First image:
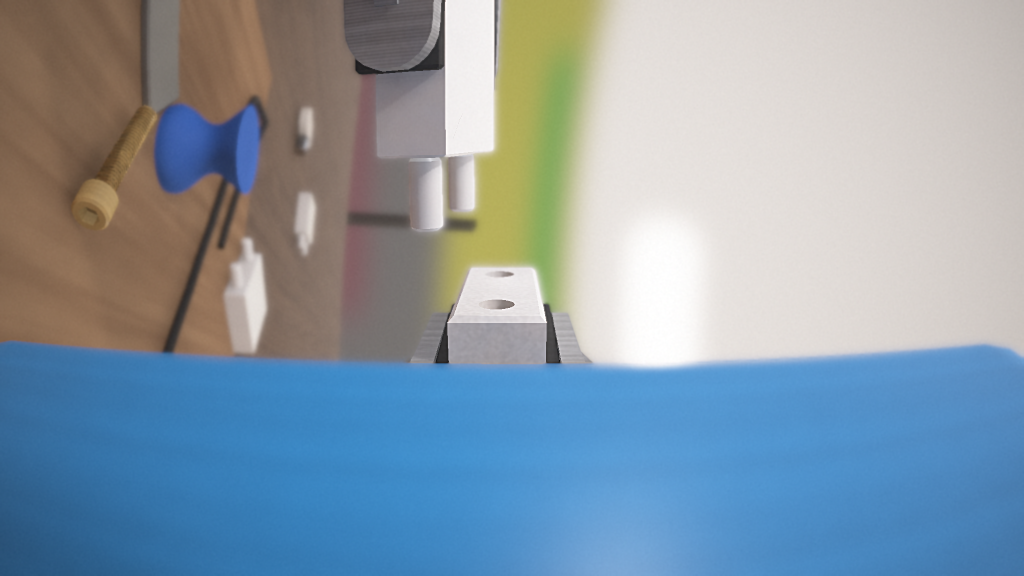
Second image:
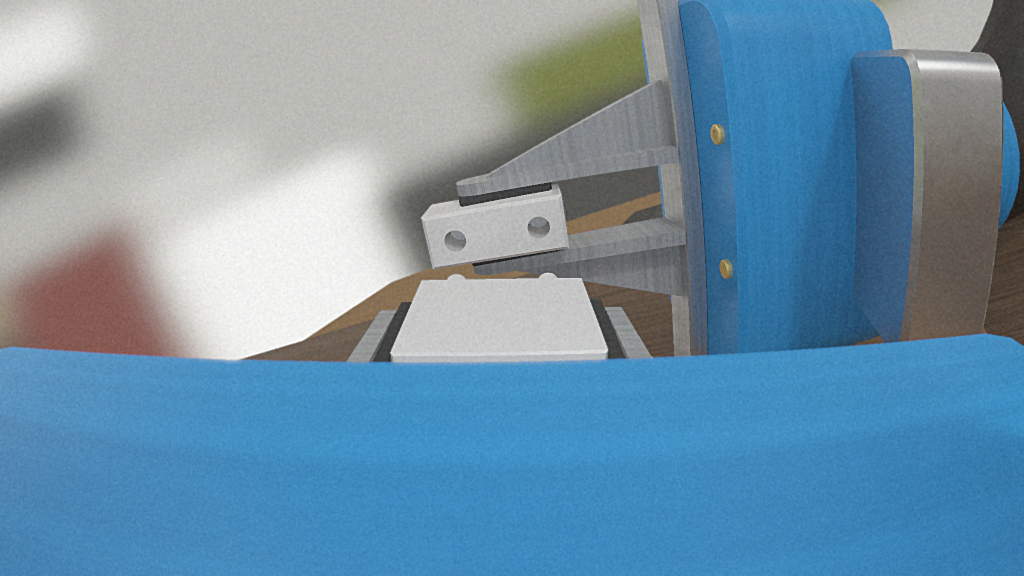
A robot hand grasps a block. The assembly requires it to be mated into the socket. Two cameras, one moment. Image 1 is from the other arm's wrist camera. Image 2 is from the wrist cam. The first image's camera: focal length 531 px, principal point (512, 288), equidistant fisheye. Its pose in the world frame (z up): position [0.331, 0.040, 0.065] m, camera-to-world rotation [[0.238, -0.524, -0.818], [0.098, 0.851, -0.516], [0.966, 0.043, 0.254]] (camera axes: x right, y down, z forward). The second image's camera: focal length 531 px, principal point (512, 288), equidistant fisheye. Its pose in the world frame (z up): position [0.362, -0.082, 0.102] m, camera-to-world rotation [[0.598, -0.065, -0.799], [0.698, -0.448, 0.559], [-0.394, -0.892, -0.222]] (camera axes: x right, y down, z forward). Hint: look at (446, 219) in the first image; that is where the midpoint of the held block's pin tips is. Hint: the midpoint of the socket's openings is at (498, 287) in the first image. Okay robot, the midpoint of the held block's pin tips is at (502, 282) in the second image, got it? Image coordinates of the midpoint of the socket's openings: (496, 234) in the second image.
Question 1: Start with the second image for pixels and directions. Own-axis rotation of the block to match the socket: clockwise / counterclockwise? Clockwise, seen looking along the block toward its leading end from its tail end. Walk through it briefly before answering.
Across its leading end, its midline runs from (446, 283) to (558, 281)
Matched to the socket, that would run from (448, 291) to (557, 273)
So it's rolled about 9° clockwise
So: Counterclockwise

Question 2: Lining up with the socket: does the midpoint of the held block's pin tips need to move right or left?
Left

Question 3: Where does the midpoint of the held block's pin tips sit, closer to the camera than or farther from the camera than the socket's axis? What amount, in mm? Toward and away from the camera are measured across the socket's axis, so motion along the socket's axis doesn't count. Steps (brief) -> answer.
The second image: leading end at (502, 282), socket at (496, 234)
The first image: leading end at (446, 219), socket at (498, 287)
Let g be the gap along the axis, d the offset away from the second image's camera, and s the offset to the right in the second image
s ≈ 3.1 mm
In the second image it looks 10.6 mm out along the axis: 0.27 g + 0.96 d - 0.04 s = 10.6
In the first image it looks 11.2 mm out along the axis: 0.97 g + 0.08 d - 0.23 s = 11.2
Solving: g = 11.6 mm, d = 7.9 mm
So: Farther, 7.9 mm

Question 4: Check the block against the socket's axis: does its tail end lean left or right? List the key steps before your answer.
Leading end at (502, 282)
30 mm back along its center line: (500, 341)
If it were straight, that would be at (495, 342)
The difference has a component of 5.2 px right
At about 5.67 px/mm, that's 5.2 / 5.67 = 0.9 mm
Its tail end leans asin(0.9 / 30) = 2° that way, so its leading end points left
So: Right

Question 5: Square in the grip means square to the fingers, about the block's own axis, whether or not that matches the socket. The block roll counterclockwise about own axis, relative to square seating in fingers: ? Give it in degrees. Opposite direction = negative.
0
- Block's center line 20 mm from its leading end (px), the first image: (444, 97)
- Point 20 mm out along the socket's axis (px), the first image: (497, 167)
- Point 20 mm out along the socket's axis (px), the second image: (491, 259)
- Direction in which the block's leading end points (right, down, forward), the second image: [-0.01, -0.35, 0.93]
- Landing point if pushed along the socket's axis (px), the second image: (504, 266)
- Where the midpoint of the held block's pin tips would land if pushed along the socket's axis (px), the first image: (448, 288)
